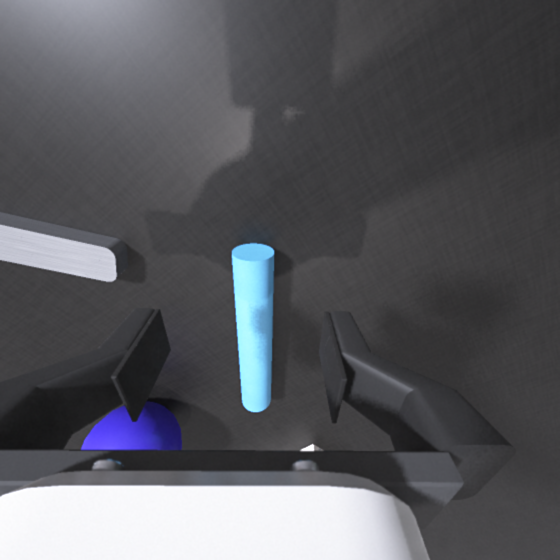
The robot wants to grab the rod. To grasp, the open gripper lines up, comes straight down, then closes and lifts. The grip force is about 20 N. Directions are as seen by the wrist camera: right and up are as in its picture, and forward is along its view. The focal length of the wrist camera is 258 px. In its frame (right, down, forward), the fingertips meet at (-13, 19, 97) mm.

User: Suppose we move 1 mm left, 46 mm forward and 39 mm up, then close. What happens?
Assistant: It's held firmly, and lifts cleanly.

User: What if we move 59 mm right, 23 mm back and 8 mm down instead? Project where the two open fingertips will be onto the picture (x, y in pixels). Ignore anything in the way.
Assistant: (338, 374) and (540, 376)

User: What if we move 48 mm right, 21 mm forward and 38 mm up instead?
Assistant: (292, 237) and (419, 240)

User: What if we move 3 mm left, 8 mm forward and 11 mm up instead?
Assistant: (167, 299) and (310, 301)

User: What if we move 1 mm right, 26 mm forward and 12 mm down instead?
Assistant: (192, 345) and (315, 347)
